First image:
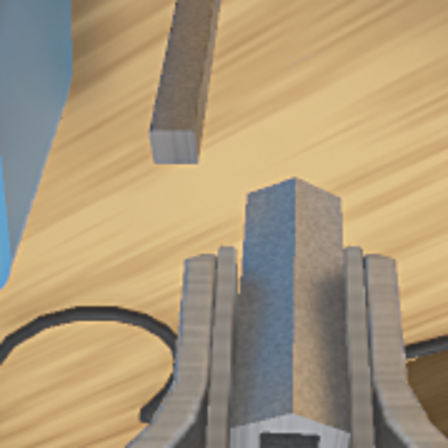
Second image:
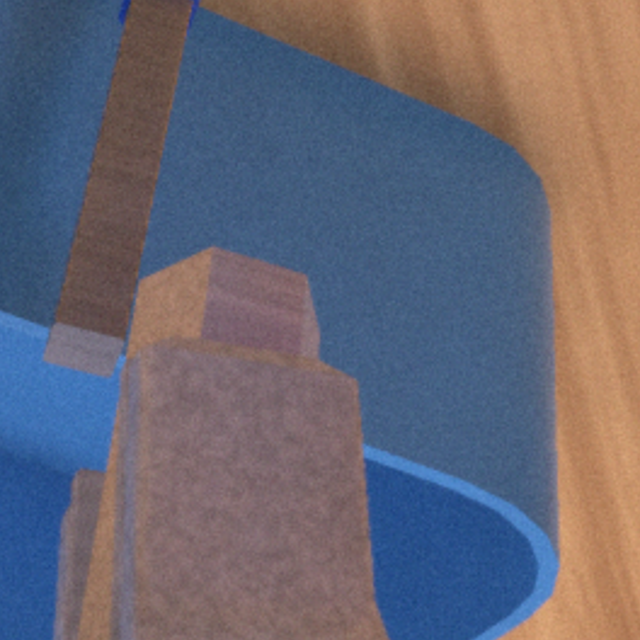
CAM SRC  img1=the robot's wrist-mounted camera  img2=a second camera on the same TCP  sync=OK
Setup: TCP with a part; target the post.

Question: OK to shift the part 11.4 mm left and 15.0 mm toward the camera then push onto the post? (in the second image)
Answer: Not yet. That move goes the wrong way. Twist the part 5 degrees counterclockwise, as seen from its rear end. Shift the part 11.4 mm left and 15.0 mm away from the camera. Then guide it straight on.
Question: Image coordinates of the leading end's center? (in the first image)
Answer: [292, 212]
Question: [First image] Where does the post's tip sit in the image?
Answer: [173, 148]
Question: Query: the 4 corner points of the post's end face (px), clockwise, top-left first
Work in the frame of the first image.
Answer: [148, 131], [194, 131], [198, 164], [154, 164]
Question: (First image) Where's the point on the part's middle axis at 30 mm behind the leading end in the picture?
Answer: [289, 402]
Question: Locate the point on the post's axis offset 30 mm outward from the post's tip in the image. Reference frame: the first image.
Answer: [142, 327]
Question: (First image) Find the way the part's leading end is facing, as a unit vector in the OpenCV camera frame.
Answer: [0.01, -0.68, 0.73]
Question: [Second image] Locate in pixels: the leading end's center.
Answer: [231, 304]
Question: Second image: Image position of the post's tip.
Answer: [83, 350]
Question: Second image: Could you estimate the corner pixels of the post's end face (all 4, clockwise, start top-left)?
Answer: [54, 321], [125, 340], [110, 378], [41, 361]
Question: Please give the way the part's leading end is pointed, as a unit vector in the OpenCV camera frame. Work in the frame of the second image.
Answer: [0.11, -0.74, 0.66]
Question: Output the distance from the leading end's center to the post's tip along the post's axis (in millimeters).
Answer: 3.4 mm
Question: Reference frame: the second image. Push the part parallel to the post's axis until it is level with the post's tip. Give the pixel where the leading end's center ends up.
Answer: [236, 271]
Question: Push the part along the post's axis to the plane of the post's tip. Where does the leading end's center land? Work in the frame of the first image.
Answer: [293, 195]
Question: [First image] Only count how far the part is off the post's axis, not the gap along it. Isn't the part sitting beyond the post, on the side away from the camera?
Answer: Yes
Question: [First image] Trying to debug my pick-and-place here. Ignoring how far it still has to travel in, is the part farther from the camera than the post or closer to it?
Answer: Farther
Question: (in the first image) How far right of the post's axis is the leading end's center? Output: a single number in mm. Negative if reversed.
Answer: 17.4
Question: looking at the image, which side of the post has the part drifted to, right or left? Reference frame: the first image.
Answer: right
